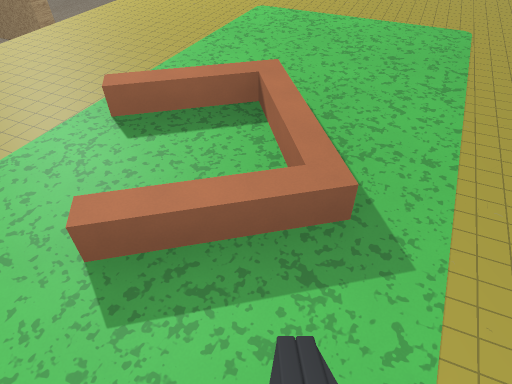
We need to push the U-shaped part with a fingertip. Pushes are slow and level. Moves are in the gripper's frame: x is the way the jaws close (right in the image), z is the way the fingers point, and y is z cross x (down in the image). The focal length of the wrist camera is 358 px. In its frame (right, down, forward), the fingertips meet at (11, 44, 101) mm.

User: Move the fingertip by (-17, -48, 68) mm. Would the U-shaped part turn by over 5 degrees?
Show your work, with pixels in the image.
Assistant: The push goes from (295, 347) to (242, 166).
In the image, it goes mostly up.
The center of mass is at (232, 131).
The push's line passes through the center of mass.
Pushing up, through the center of mass, slides it with almost no turn.
Answer: No

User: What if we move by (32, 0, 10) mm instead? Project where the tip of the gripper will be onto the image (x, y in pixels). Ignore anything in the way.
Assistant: (394, 329)

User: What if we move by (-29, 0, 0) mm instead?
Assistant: (193, 347)
